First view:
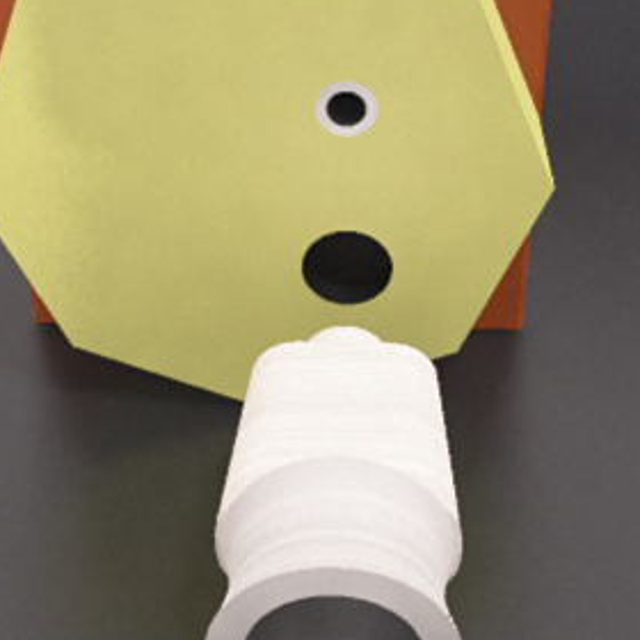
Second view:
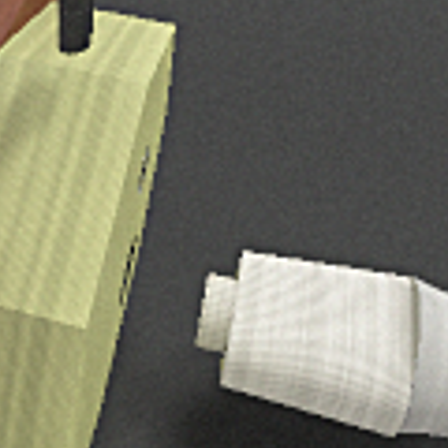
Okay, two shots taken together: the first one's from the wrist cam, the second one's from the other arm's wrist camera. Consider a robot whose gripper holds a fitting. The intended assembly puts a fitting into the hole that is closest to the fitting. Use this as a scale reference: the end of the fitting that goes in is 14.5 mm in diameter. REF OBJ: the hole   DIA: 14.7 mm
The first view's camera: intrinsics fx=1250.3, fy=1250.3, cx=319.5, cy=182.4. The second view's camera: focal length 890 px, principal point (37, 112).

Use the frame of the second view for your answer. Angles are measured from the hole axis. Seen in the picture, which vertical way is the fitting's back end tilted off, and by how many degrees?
Up, 2°

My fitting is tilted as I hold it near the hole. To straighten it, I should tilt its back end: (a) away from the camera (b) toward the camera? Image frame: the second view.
a

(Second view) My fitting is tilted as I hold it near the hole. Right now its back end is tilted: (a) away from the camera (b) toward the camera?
b

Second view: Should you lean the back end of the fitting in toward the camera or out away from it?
away

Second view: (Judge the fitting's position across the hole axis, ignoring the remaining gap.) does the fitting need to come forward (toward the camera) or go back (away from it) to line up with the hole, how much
forward, 5 mm

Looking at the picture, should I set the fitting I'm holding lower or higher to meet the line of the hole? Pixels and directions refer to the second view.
higher
